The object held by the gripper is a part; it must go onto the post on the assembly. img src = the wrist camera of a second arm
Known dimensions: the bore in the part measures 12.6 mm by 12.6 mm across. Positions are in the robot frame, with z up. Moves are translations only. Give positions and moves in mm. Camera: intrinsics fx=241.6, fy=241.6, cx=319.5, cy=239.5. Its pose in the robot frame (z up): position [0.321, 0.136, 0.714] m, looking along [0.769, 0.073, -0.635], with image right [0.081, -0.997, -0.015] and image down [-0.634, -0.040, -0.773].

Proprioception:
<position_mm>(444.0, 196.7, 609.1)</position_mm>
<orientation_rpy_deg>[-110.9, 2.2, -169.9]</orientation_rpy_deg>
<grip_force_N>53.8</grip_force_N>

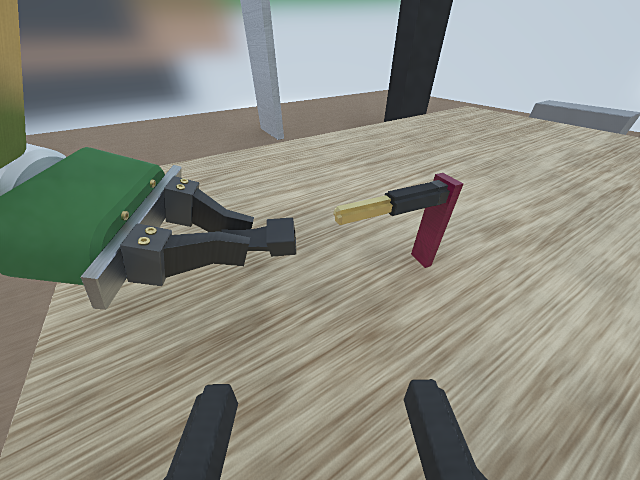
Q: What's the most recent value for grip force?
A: 53.8 N
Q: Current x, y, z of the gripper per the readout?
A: (444.0, 196.7, 609.1)
